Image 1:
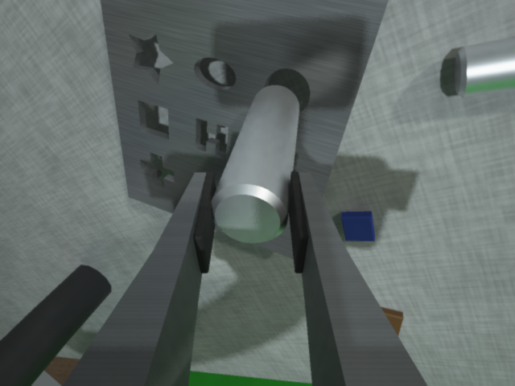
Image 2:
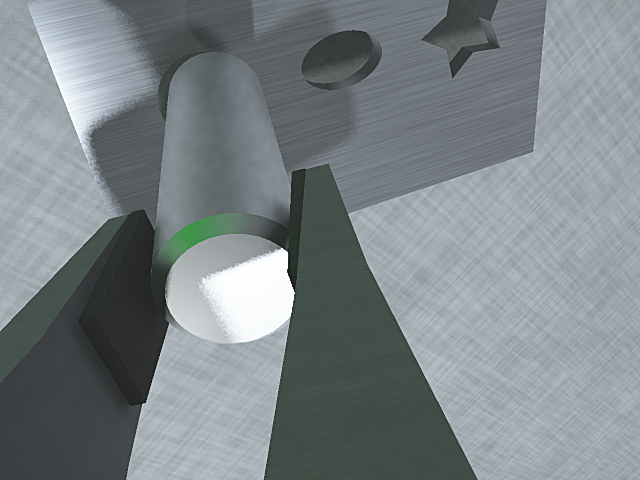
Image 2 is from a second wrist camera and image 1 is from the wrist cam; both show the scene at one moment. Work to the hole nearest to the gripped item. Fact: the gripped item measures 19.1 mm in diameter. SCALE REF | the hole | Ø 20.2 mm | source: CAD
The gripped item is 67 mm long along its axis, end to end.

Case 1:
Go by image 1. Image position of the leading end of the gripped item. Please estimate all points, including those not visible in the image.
(276,106)

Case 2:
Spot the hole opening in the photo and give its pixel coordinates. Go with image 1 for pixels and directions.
(286,93)

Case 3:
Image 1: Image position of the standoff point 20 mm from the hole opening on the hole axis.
(272,108)

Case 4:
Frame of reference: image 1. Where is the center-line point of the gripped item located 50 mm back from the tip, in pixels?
(257,178)

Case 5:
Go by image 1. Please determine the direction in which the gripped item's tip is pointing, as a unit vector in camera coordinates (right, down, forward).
[0.15, -0.60, 0.79]

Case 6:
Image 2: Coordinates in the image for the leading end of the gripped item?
(216,96)

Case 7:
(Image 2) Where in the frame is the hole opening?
(203,97)

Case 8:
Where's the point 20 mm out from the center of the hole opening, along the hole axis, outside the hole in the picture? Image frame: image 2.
(227,129)

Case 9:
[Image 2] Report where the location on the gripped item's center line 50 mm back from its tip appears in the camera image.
(227,216)

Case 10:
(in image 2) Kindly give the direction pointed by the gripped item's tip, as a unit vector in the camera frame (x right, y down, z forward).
[-0.17, -0.53, 0.83]

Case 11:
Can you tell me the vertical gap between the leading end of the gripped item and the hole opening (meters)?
0.010 m

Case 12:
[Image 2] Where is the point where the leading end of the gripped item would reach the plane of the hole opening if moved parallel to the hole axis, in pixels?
(205,82)

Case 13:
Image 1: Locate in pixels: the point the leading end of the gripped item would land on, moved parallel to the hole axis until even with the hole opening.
(282,99)

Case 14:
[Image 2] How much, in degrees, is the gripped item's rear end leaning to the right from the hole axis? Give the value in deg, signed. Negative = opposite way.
-12.1

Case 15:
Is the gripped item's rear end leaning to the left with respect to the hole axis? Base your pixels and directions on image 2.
Yes

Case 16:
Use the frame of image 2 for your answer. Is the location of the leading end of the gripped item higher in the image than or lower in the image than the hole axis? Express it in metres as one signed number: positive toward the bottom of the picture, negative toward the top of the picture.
-0.003

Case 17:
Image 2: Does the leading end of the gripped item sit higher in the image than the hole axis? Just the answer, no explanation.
Yes

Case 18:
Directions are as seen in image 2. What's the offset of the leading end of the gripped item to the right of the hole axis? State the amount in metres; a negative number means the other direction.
0.001

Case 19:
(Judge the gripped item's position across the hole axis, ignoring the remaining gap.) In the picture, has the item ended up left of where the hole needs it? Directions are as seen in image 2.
No

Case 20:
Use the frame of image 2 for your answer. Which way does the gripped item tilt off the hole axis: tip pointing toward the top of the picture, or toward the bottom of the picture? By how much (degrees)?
0.0°
